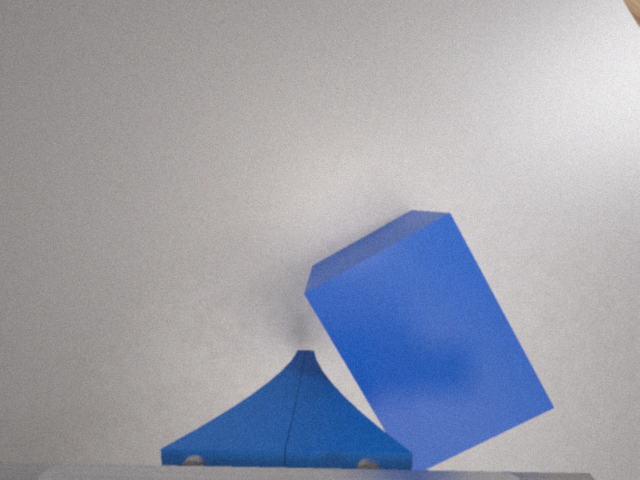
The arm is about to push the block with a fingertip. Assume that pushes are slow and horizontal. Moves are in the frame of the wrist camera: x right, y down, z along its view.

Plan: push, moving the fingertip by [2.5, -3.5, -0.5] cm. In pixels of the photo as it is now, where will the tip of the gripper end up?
[371, 279]

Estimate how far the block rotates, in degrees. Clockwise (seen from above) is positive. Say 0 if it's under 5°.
34
